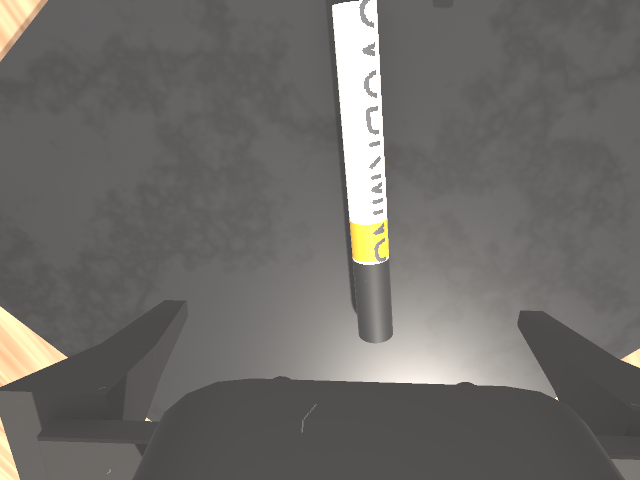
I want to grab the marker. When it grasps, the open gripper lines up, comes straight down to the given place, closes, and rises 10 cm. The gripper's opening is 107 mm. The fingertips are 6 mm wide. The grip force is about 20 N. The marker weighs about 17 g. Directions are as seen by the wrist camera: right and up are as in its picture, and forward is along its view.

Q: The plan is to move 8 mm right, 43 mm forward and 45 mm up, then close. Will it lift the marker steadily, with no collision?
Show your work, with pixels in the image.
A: Open fingertips: [235, 183] and [491, 190]
Their height above the table: 6 mm
Way in: clear.
The fingers overlap it by 10 mm from their tips.
Width at the pads: 16 mm
Once gripped, the pads press on it about 5° from head-on.
Weight: about 17 g
Center of mass: [366, 192], 2 mm horizontally from the middle of where it's gripped
The pads can hold that.
Answer: Yes

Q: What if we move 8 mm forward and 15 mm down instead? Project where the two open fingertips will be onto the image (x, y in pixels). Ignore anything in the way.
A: [194, 349] and [508, 358]

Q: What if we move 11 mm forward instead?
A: [196, 302] and [504, 311]

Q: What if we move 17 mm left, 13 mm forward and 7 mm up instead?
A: [148, 282] and [453, 290]

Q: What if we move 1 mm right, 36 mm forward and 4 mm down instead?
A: [215, 303] and [481, 311]
